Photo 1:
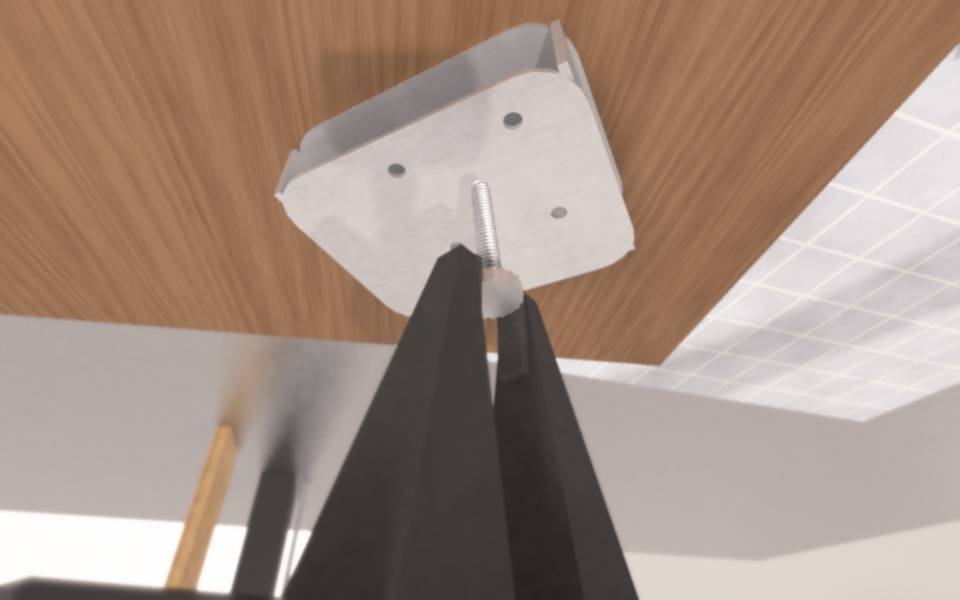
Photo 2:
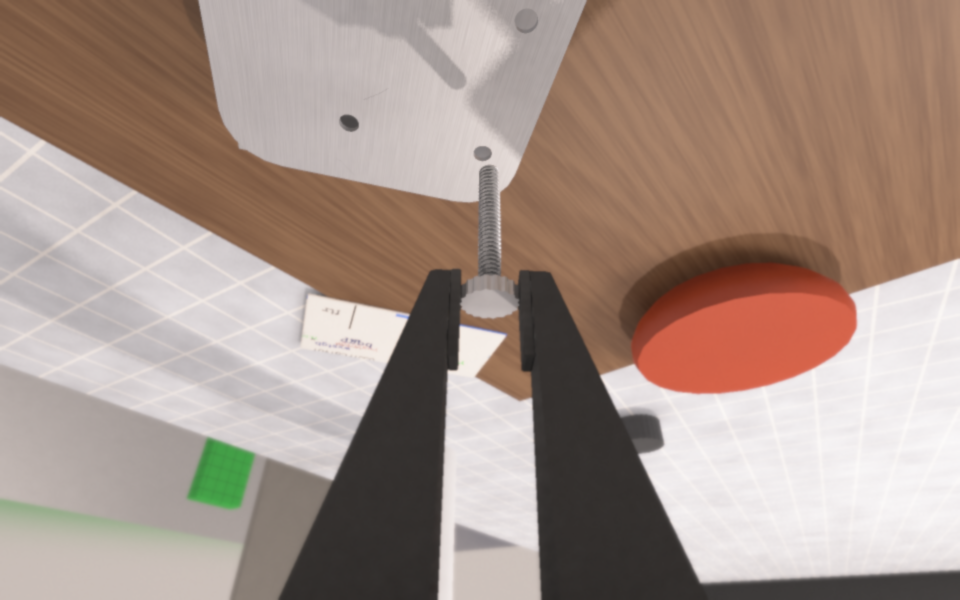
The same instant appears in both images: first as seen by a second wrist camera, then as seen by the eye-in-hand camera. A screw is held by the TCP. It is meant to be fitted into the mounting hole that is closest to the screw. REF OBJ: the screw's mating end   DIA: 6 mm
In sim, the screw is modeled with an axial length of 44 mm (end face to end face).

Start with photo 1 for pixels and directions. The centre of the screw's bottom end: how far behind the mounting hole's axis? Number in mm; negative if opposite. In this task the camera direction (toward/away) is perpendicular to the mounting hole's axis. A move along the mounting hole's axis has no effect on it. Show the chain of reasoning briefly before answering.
Photo 1: tip at (480, 187), mounting hole at (512, 121)
Photo 2: tip at (489, 171), mounting hole at (482, 153)
Let g be the gap along the axis, d the offset away from photo 1's camera, and s the offset to the right in photo 1
s ≈ -10.5 mm
In photo 1 it looks 17.6 mm out along the axis: 0.56 g + 0.83 d + 0.05 s = 17.6
In photo 2 it looks 4.9 mm out along the axis: 0.61 g - 0.5 d + 0.62 s = 4.9
Solving: g = 23.6 mm, d = 5.9 mm
So: 5.9
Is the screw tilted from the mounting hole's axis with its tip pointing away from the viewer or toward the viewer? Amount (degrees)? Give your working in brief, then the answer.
If it were straight, the screw would be seen about 41° from end-on
It's seen about 37° from end-on
Its tail end leans 41 - 37 = 4° toward the viewer, so its tip points away from the viewer
So: away, 4°
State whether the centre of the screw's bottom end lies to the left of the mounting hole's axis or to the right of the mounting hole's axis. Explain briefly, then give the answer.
Tip at (480, 187), mounting hole at (512, 121)
Gap along the axis ≈ 23.6 mm
Pushed straight in, it lands at (480, 138)
Its miss has a component of 33.0 px to the left
Scale that way ≈ 3.14 px/mm
Offset = 33.0 / 3.14 = 10.5 mm
So: left
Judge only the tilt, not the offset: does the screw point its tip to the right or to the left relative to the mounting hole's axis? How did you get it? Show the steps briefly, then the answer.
Tip at (480, 187)
30 mm back along its center line: (488, 259)
If it were straight, that would be at (479, 265)
The difference has a component of 9.4 px to the right
At about 3.88 px/mm, that's 9.4 / 3.88 = 2.4 mm
Its tail end leans asin(2.4 / 30) = 5° that way, so its tip points to the left
So: left
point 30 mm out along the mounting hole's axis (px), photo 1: (516, 185)
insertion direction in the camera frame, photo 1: [0.00, -0.81, 0.59]
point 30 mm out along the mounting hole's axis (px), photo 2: (482, 217)
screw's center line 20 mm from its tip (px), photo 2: (489, 226)
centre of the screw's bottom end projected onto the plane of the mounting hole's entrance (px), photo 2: (488, 122)
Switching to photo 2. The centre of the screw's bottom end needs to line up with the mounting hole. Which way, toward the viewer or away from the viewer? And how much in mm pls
away, 11.9 mm
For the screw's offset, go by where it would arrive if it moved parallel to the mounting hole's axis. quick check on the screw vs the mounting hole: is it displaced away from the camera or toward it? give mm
toward the camera, 11.9 mm
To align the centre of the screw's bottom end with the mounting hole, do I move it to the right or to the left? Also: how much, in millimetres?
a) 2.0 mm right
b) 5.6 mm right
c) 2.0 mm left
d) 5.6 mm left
c
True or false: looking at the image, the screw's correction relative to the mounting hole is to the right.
False
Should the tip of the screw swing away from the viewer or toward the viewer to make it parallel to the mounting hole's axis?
away
